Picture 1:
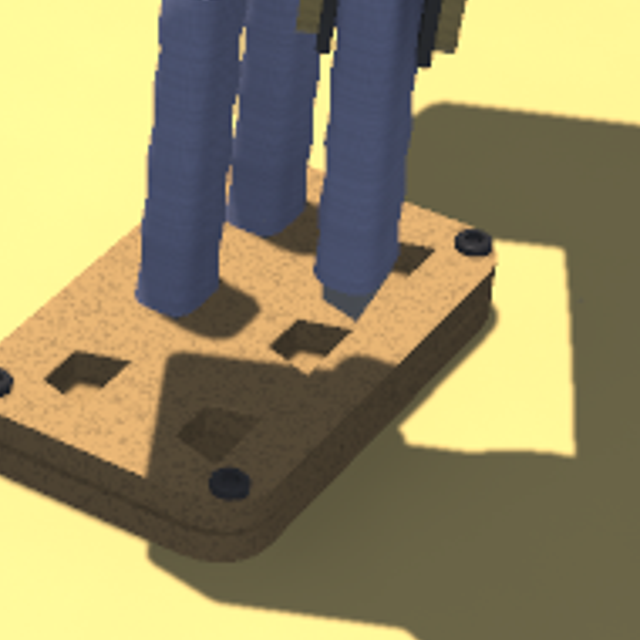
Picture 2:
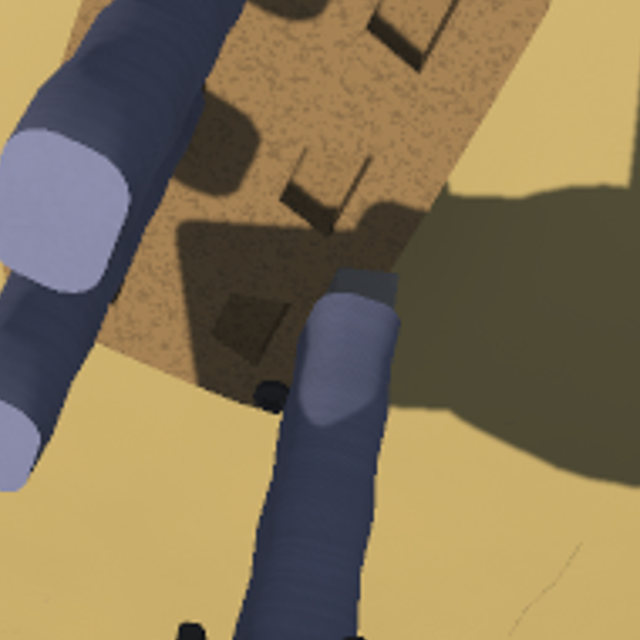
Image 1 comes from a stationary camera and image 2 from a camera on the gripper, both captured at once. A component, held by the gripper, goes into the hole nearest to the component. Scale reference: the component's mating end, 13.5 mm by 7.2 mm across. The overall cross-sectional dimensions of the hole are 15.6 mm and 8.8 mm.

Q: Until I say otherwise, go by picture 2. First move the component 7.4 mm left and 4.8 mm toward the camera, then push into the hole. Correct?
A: No. Tilt the component's tail end 9 deg toward the camera, pivoting on its tip. Roll it 4 deg clockwise, as seen from its tail end. Then make that move, and slide it straight in.
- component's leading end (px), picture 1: (353,290)
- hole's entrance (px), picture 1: (306,341)
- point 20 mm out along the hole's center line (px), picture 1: (318,239)
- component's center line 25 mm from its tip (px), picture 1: (364,173)
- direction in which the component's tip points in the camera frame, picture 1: [0.04, 0.78, 0.62]
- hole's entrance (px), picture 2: (320,187)
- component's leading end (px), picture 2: (354,294)
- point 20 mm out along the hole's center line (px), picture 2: (297,278)
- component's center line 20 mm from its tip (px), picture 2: (331,423)
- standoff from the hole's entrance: 15.1 mm
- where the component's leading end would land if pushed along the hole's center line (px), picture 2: (367,225)
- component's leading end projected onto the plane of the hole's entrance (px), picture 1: (344,368)
